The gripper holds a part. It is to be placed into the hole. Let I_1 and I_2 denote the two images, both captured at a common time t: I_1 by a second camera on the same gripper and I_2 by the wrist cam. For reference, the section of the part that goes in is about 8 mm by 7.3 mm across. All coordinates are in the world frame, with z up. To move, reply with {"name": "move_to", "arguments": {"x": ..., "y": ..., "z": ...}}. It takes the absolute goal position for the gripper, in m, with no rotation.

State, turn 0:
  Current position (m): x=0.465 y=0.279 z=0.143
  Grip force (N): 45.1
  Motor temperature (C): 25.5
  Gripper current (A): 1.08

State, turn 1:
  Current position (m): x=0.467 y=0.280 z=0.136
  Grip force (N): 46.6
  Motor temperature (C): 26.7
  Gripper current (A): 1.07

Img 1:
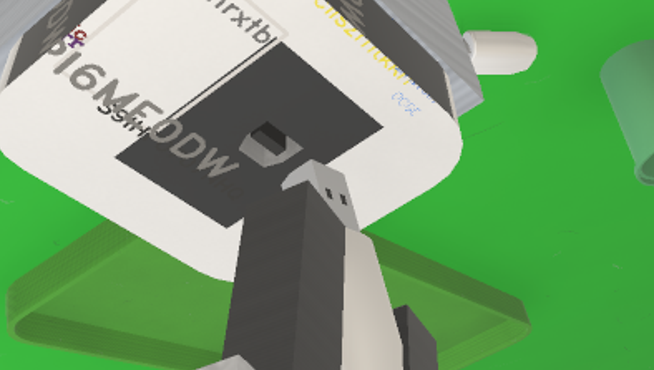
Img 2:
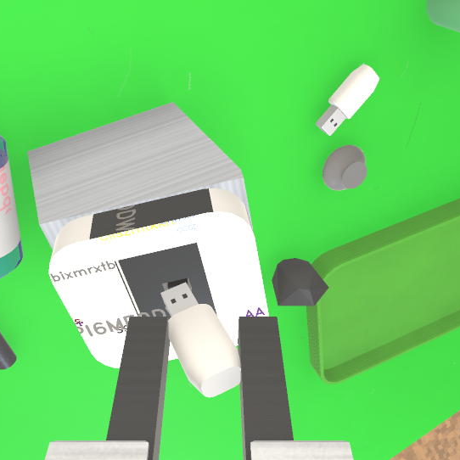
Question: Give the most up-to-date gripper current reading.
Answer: 1.07 A
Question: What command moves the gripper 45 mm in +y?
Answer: {"name": "move_to", "arguments": {"x": 0.467, "y": 0.325, "z": 0.136}}
